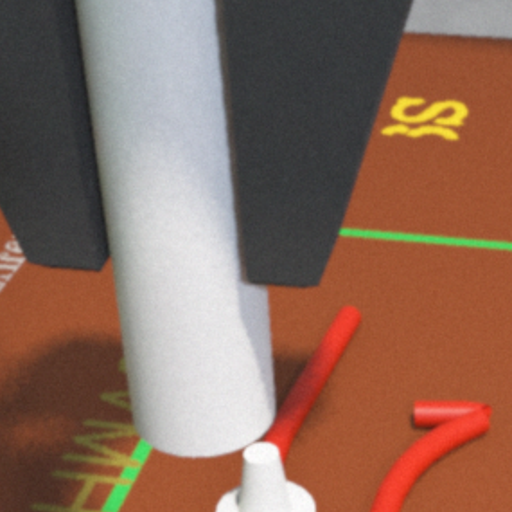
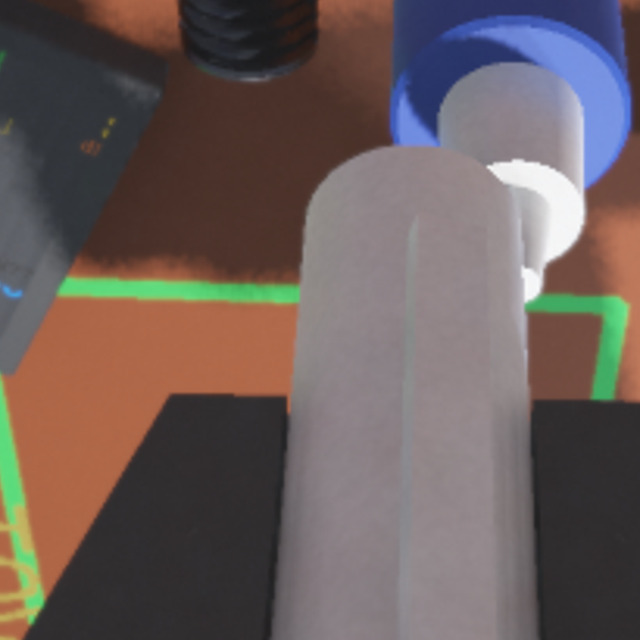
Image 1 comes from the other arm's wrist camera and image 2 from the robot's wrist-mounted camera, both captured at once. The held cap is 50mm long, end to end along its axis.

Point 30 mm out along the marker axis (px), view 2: (529, 608)

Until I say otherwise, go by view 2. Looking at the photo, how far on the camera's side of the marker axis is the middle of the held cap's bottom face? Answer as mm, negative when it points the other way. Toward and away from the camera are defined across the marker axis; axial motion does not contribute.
5.7

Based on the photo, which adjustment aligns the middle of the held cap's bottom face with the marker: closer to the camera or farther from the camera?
Farther
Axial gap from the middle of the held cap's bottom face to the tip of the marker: 0.2 mm
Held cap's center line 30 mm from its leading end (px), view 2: (406, 552)

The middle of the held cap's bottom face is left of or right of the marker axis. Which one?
Left
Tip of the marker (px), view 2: (516, 285)
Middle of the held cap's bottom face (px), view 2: (413, 228)
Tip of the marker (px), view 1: (261, 453)
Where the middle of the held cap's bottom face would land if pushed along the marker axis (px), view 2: (413, 226)
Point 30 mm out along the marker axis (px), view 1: (242, 199)
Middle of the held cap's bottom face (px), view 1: (204, 415)
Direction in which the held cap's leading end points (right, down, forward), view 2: [0.02, -0.73, 0.68]
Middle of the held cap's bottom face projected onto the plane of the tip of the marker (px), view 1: (204, 416)
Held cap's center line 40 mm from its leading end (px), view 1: (169, 69)
